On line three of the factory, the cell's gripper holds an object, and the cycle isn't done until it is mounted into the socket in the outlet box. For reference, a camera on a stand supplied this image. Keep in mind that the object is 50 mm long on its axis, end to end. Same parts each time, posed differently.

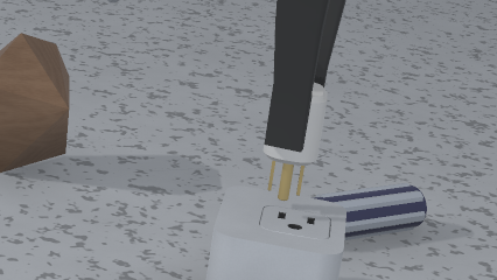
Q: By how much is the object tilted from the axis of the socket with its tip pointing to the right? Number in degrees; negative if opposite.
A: 0

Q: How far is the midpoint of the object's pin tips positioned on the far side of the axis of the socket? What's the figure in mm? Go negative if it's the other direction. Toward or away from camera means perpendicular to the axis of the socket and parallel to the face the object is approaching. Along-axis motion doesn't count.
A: 9.6

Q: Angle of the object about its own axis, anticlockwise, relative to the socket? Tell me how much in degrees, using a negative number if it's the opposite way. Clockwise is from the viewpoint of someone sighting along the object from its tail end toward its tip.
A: 2
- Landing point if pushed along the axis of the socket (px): (280, 211)
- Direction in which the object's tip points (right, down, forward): [-0.10, 0.96, 0.28]
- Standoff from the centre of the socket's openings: 8.0 mm

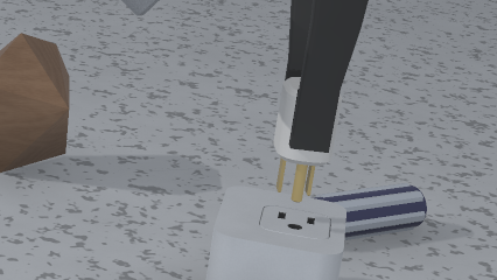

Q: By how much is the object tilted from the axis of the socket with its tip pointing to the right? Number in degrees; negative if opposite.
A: 0

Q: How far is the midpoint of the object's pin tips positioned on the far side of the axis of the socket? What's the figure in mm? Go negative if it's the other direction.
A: -3.0

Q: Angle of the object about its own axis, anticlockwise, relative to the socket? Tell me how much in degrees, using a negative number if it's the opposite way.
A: 11
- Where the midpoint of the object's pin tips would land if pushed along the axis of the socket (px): (289, 223)
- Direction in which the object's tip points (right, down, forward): [-0.10, 0.96, 0.28]
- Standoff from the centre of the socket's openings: 12.9 mm

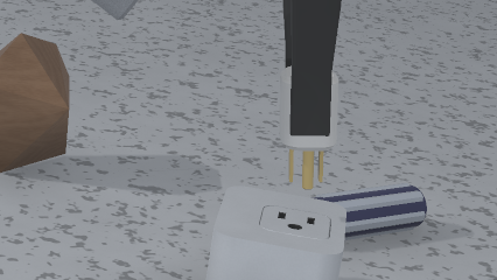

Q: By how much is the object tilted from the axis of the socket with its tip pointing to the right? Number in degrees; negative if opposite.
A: 8

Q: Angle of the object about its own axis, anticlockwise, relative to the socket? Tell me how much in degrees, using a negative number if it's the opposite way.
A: 8
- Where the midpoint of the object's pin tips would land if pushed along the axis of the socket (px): (299, 222)
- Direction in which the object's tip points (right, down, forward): [0.02, 0.97, 0.24]
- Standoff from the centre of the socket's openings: 18.1 mm

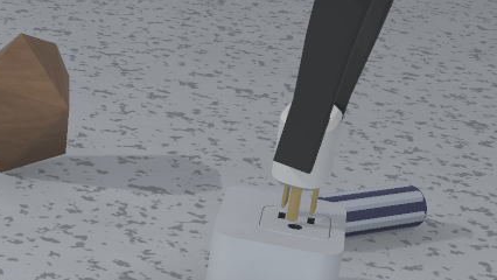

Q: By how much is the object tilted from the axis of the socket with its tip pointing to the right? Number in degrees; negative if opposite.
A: 0

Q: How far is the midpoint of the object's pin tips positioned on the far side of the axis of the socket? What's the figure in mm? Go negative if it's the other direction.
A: 2.8

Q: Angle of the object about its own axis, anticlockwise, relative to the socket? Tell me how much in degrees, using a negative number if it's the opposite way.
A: -10
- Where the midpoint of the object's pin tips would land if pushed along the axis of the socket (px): (294, 219)
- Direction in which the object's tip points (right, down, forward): [-0.06, 0.91, 0.41]
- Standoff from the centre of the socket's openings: 2.9 mm

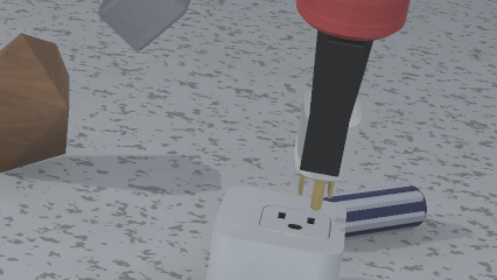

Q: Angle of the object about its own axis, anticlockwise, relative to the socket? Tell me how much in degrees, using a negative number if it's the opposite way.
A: 7
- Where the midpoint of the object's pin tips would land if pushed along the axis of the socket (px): (310, 223)
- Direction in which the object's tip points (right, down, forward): [-0.04, 0.85, 0.52]
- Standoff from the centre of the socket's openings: 11.1 mm

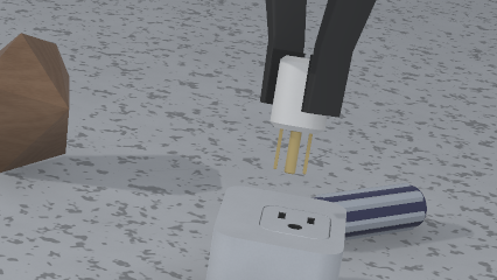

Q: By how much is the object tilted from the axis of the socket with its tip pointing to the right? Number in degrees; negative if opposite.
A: 0

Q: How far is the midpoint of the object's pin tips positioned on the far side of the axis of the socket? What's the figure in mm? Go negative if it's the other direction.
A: 0.5

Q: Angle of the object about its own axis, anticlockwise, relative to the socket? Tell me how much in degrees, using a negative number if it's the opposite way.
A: 1
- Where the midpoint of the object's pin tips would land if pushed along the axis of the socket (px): (281, 219)
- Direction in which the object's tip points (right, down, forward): [-0.16, 0.99, 0.05]
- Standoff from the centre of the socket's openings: 21.9 mm

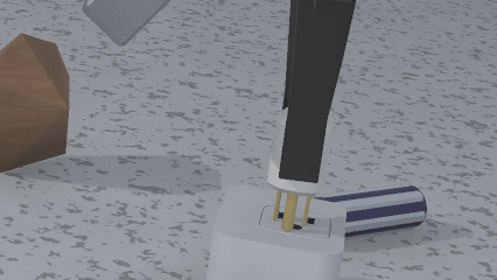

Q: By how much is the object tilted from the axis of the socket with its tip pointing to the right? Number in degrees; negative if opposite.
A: 0

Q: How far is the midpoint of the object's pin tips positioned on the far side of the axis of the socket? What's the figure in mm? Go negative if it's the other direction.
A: -6.0

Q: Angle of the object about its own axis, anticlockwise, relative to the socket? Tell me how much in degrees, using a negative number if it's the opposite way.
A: -2
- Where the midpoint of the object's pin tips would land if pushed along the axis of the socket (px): (288, 225)
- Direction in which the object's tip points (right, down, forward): [-0.10, 0.96, 0.28]
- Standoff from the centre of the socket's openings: 0.1 mm

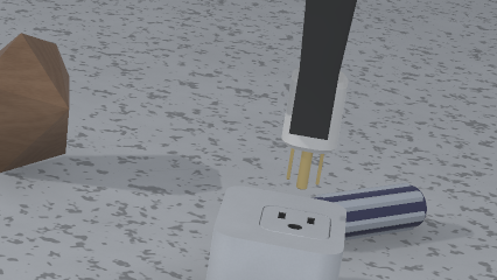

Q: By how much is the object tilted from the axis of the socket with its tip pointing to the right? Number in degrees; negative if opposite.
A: 0

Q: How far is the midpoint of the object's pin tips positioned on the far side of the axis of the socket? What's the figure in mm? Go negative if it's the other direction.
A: 0.0

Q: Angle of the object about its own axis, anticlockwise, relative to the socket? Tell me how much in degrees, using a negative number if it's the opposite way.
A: 0
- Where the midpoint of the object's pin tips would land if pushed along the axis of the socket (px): (295, 222)
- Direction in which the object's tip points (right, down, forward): [-0.10, 0.96, 0.28]
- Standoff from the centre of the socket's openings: 17.8 mm
